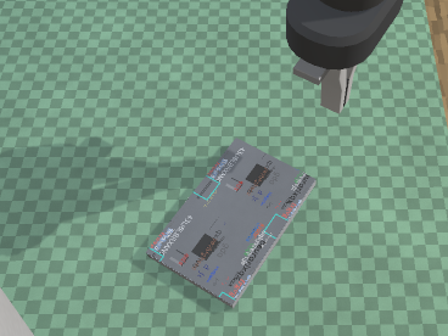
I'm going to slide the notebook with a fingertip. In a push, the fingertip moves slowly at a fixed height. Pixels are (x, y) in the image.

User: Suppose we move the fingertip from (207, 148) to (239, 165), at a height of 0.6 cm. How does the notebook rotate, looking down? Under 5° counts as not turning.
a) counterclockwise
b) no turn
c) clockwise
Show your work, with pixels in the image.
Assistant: In the image, it goes mostly right.
The center of mass is at (234, 217).
The push's line passes above the center of mass.
Pushing right, above the center of mass, turns it clockwise.
Answer: c
